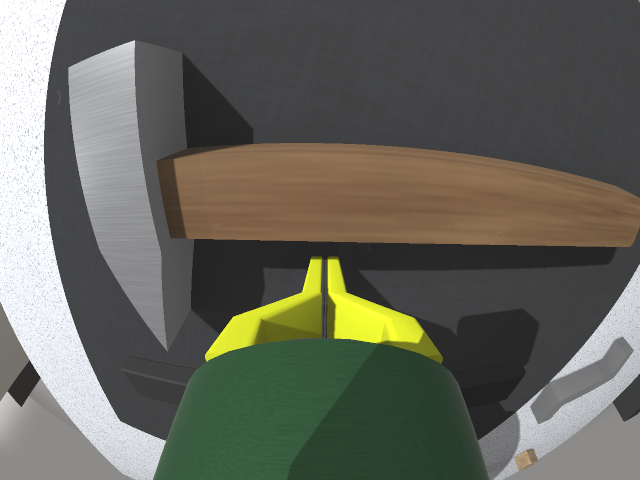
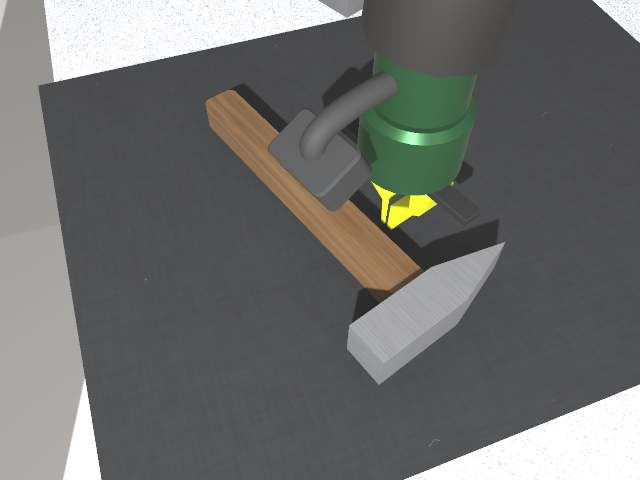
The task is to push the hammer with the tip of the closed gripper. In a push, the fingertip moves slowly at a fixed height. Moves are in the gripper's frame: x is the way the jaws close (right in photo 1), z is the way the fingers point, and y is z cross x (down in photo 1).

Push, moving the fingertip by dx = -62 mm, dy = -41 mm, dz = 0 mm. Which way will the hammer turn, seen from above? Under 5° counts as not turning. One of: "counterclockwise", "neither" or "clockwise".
neither
